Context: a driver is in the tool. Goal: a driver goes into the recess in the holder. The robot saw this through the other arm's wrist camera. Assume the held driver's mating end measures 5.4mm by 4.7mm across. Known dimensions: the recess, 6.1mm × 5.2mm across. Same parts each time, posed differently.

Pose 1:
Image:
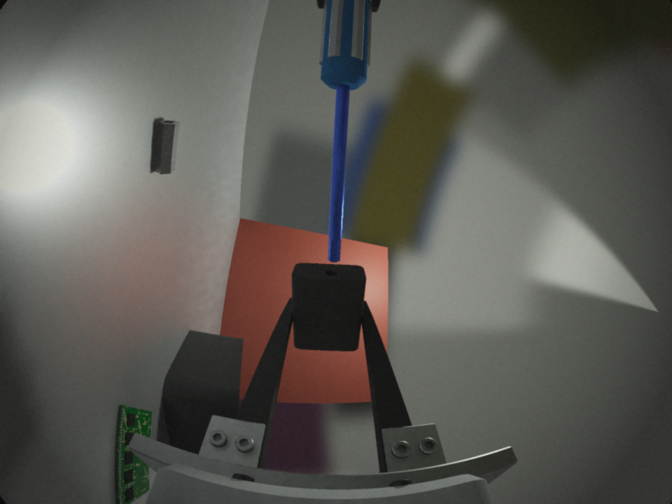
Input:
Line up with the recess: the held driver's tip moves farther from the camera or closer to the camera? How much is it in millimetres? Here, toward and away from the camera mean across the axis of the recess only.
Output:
3 mm farther
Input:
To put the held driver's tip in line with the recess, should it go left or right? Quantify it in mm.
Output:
1 mm left
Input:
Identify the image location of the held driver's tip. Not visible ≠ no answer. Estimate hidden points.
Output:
(333, 260)
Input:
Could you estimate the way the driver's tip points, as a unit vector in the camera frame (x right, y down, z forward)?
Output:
[-0.05, 0.94, 0.33]

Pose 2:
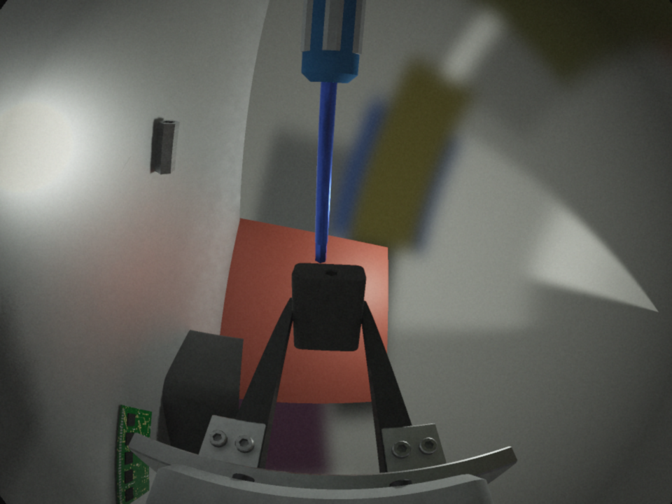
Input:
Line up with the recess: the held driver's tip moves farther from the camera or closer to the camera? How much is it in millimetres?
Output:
0 mm
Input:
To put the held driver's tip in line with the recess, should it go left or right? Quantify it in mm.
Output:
5 mm right
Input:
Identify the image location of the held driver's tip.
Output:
(320, 260)
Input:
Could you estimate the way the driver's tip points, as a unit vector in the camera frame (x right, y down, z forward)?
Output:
[-0.07, 0.80, 0.60]

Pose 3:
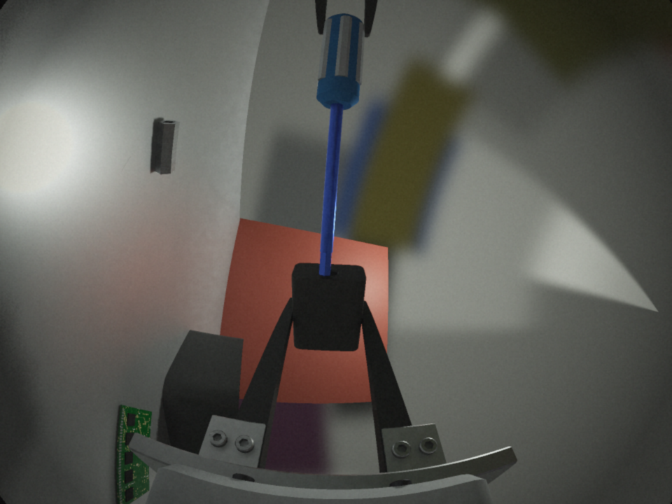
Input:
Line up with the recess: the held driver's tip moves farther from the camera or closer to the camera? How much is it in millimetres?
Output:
6 mm farther
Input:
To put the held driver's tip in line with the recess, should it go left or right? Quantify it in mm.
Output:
3 mm right
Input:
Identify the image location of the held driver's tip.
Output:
(324, 274)
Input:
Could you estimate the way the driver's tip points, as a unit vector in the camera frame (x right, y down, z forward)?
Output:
[-0.07, 0.98, 0.18]

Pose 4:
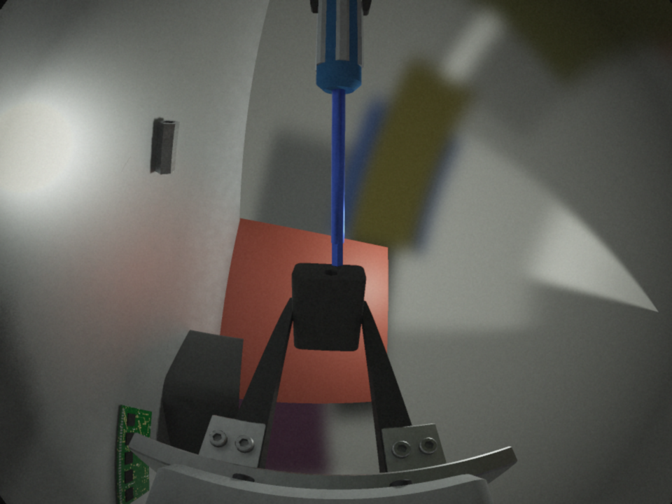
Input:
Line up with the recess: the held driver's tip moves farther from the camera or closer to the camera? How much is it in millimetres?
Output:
3 mm farther
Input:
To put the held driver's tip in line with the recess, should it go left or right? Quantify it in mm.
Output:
2 mm left
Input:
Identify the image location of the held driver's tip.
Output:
(337, 264)
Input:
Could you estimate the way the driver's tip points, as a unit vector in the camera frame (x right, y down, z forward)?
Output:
[-0.01, 0.95, 0.32]

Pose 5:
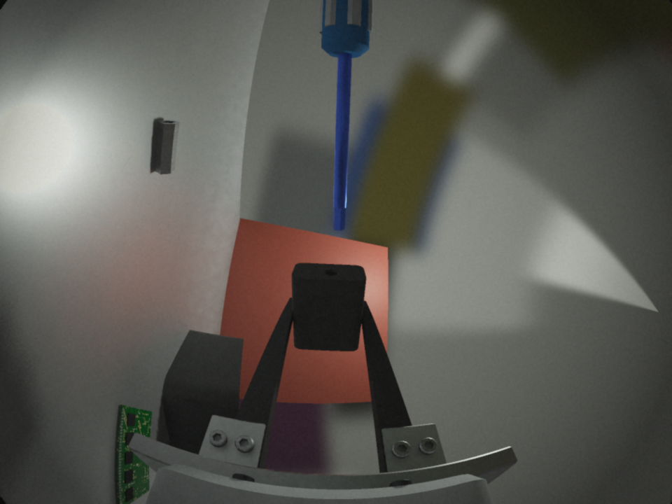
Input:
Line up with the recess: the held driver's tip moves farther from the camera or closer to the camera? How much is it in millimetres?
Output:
3 mm closer
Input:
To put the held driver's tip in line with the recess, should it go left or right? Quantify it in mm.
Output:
2 mm left
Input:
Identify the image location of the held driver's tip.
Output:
(338, 228)
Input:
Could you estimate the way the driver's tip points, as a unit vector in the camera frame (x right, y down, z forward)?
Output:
[-0.03, 0.88, 0.48]

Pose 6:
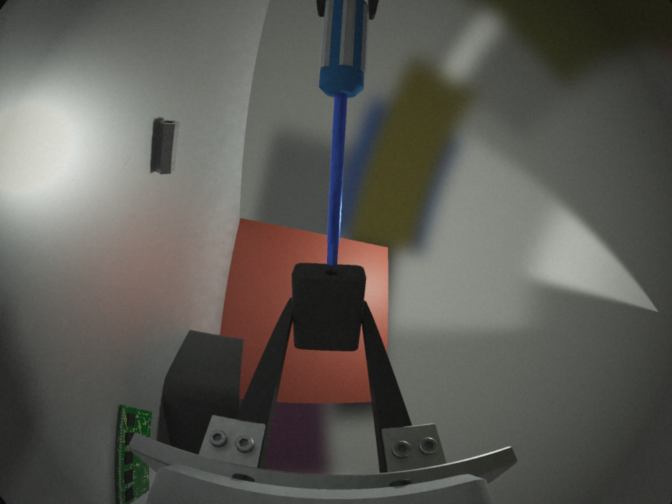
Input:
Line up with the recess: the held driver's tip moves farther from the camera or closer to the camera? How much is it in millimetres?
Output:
0 mm
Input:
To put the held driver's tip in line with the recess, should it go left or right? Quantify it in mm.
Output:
0 mm
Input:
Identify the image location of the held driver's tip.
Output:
(332, 264)
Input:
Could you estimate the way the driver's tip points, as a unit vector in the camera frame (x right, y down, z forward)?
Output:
[-0.05, 0.94, 0.33]

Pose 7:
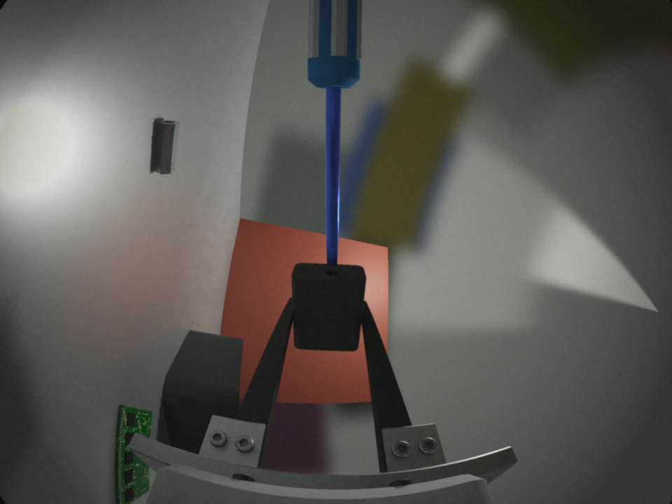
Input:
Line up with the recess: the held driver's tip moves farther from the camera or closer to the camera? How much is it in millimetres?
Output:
0 mm
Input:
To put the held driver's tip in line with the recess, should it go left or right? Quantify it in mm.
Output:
0 mm
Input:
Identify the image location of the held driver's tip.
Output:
(332, 263)
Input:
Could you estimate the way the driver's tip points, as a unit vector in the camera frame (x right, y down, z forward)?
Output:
[-0.02, 0.86, 0.52]

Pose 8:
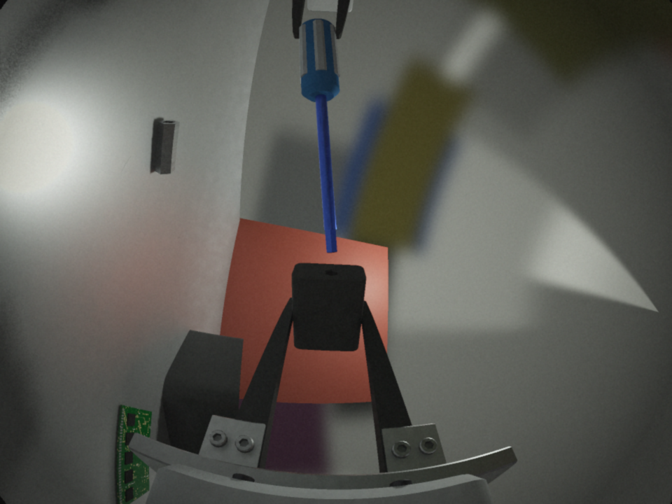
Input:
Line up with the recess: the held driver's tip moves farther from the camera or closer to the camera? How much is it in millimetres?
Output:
0 mm
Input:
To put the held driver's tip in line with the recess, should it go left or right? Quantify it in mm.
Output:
0 mm
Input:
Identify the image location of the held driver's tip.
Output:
(332, 252)
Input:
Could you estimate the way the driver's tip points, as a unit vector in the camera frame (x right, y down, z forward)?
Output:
[0.07, 0.99, 0.11]
